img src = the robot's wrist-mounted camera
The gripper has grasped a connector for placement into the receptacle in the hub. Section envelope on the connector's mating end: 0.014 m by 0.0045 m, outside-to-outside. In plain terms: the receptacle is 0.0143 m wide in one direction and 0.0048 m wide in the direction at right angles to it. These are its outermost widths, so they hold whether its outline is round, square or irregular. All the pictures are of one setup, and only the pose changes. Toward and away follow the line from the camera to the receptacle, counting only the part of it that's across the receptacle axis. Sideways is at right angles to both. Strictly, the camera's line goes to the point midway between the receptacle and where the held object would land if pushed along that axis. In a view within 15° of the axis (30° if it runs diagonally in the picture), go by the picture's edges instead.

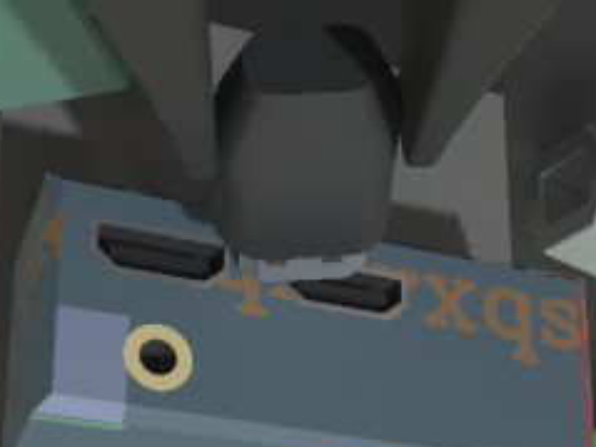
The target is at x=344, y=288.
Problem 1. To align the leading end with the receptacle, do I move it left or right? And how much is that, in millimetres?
right, 5.5 mm
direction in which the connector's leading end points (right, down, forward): [0.00, 0.30, 0.95]
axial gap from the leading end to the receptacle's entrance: 2.5 mm

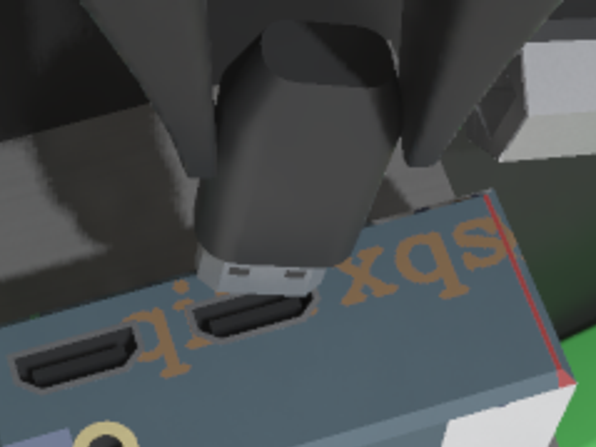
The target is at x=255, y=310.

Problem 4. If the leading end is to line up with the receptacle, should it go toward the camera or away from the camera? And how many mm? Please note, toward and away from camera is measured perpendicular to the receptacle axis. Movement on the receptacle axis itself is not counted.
away, 1.9 mm

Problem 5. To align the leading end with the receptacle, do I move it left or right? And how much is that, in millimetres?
left, 0.5 mm
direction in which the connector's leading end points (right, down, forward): [-0.19, 0.38, 0.91]
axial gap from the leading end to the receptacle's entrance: 10.3 mm

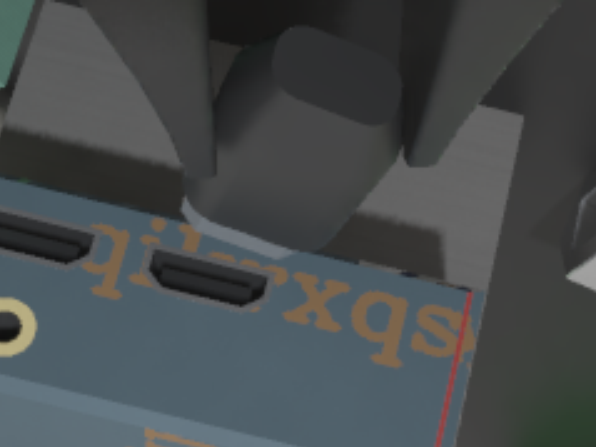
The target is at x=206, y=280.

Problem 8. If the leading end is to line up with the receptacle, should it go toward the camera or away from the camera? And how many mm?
away, 0.4 mm

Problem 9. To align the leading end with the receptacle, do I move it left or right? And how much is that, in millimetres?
left, 3.7 mm
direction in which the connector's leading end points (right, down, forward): [-0.28, 0.14, 0.95]
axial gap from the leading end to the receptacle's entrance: 13.3 mm

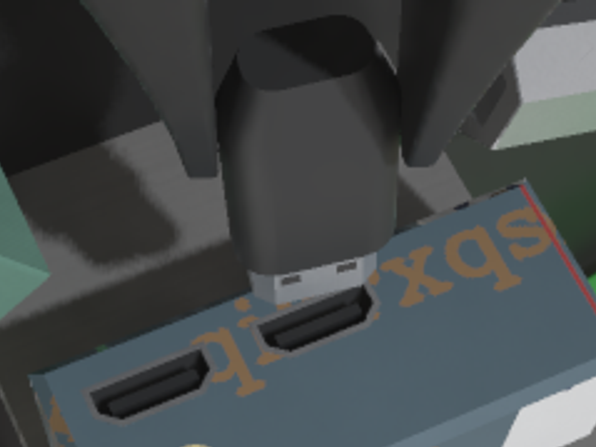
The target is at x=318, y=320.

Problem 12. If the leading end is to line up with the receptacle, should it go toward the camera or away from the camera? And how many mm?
away, 1.9 mm

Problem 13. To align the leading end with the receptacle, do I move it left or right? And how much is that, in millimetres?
right, 1.1 mm
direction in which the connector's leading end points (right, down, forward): [0.05, 0.38, 0.92]
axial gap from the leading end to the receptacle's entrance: 12.3 mm

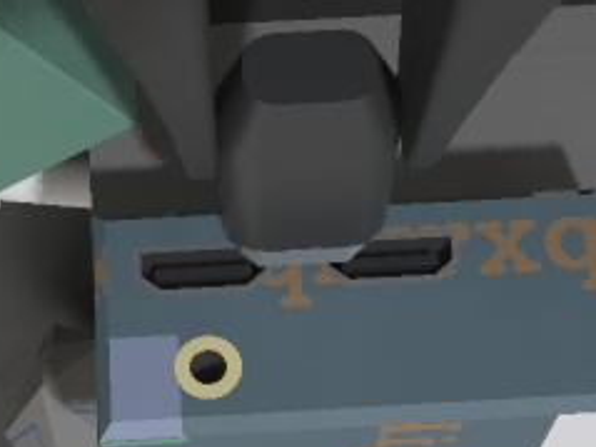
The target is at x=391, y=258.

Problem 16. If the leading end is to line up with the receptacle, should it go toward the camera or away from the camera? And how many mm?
away, 2.0 mm

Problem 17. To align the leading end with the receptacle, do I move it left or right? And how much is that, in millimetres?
right, 10.2 mm
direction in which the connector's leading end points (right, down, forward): [0.00, 0.22, 0.98]
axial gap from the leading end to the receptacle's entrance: 4.3 mm

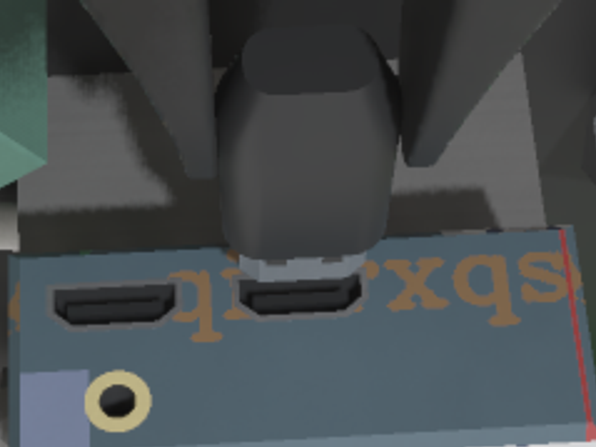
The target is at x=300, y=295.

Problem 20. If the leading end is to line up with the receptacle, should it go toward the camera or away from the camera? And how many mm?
0.0 mm

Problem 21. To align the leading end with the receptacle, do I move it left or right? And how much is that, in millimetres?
0.0 mm
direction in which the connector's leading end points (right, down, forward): [0.00, 0.30, 0.95]
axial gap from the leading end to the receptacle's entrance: 7.1 mm
